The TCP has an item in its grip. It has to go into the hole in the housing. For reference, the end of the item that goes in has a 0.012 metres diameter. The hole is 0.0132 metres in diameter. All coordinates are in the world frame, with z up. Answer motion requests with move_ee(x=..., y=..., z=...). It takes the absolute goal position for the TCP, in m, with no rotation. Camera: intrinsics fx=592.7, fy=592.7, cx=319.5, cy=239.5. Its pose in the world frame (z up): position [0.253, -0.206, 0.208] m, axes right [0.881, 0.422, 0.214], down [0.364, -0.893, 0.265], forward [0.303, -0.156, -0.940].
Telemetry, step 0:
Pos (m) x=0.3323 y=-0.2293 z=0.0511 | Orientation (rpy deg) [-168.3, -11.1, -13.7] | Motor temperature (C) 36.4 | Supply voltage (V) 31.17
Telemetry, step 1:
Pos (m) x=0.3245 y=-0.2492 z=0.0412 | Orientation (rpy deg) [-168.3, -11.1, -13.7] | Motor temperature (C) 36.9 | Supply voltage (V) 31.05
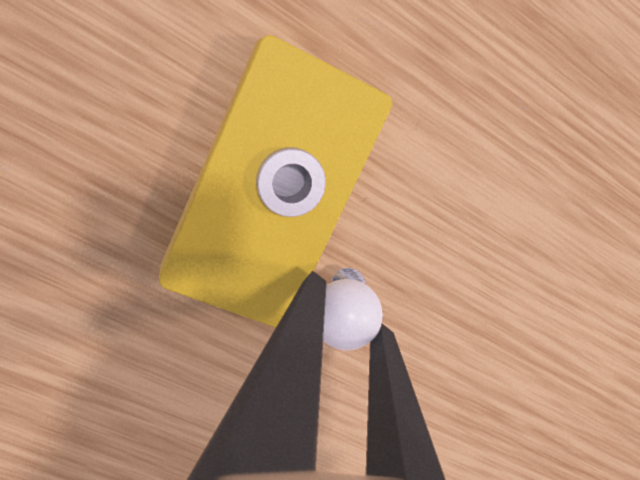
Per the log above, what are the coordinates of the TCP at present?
x=0.3245 y=-0.2492 z=0.0412
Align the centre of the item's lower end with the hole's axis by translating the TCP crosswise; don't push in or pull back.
move_ee(x=0.2924, y=-0.2257, z=0.0412)
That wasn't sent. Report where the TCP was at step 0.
x=0.3323 y=-0.2293 z=0.0511
